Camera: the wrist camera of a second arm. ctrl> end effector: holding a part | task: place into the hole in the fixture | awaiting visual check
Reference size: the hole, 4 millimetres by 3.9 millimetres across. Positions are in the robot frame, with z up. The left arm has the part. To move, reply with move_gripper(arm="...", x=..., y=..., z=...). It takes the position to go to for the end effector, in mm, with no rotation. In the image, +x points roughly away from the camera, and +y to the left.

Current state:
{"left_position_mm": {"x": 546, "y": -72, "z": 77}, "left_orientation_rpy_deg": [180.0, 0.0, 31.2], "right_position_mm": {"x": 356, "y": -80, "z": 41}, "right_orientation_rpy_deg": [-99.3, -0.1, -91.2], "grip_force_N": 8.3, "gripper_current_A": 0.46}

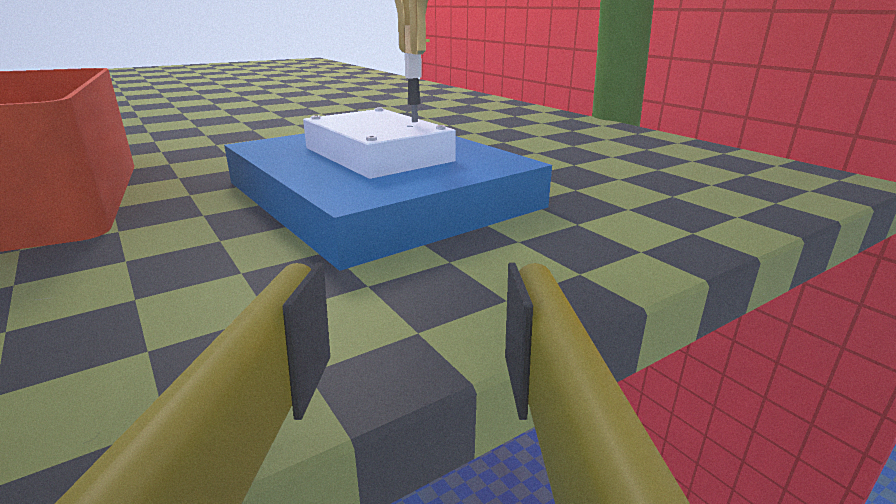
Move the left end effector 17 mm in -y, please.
move_gripper(arm="left", x=546, y=-89, z=77)
